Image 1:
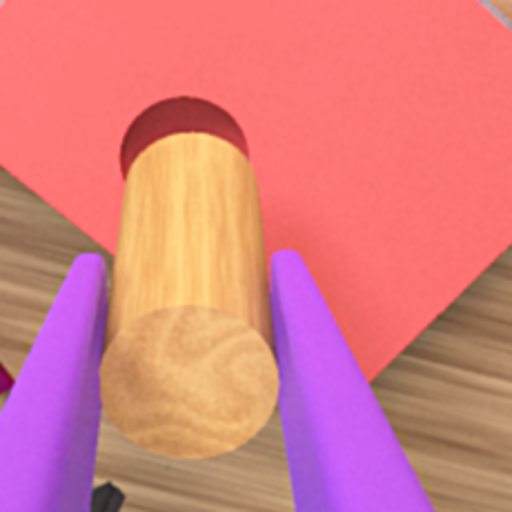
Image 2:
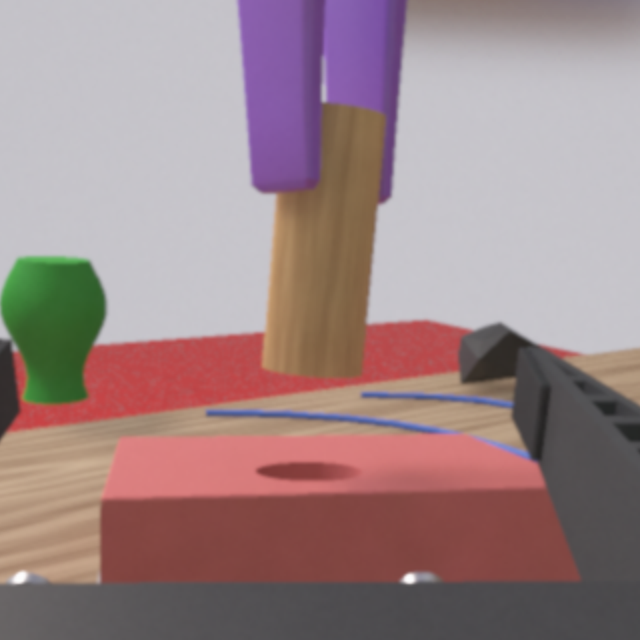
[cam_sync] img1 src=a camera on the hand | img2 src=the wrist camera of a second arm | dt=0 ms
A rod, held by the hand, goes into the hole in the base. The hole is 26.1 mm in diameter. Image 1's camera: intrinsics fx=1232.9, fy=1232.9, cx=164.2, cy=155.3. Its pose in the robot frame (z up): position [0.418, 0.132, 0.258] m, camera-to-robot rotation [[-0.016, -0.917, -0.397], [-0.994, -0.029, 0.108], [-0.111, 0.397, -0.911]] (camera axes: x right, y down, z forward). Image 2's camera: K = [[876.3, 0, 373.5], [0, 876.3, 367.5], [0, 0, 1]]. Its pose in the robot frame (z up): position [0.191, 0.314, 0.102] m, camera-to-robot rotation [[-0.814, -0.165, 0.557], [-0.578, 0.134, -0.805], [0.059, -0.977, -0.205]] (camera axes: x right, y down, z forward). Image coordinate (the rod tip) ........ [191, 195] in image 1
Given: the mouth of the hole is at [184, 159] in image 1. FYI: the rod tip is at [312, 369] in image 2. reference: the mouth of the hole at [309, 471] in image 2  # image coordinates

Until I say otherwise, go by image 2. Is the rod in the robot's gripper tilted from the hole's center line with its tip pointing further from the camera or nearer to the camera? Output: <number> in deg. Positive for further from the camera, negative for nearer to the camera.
4
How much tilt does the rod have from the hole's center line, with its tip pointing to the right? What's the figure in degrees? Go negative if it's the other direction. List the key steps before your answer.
Tip at [312, 369]
50 mm back along its center line: [330, 161]
If it were straight, that would be at [316, 162]
The difference has a component of 13.9 px to the right
At about 4.21 px/mm, that's 13.9 / 4.21 = 3.3 mm
Its rear end leans asin(3.3 / 50) = 4° that way, so its tip points to the left
So: -4
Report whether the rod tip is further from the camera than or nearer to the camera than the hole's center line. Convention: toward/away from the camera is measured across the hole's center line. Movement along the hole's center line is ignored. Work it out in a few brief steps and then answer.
Image 2: tip at [312, 369], hole at [309, 471]
Image 1: tip at [191, 195], hole at [184, 159]
Let g be the gap along the axis, d the offset away from image 2's camera, and s the offset to the right in image 2
s ≈ 0.3 mm
In image 2 it looks 24.5 mm out along the axis: 0.98 g + 0.18 d = 24.5
In image 1 it looks 1.3 mm across the axis (right is positive): 0.77 d + 0.63 s = 1.3
Solving: g = 24.7 mm, d = 1.4 mm
So: Further
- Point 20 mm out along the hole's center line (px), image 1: [184, 191]
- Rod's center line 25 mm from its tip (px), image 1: [190, 259]
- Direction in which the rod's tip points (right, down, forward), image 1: [0.03, -0.38, 0.92]
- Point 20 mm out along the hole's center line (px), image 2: [310, 389]
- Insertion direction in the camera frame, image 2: [-0.02, 1.00, 0.06]
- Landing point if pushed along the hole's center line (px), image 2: [310, 470]
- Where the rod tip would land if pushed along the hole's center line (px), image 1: [190, 155]
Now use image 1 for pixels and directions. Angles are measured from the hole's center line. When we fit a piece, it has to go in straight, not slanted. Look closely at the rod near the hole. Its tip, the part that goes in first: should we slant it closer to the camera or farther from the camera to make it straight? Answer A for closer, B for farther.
B
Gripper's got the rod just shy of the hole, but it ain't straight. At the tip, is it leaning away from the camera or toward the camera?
Toward
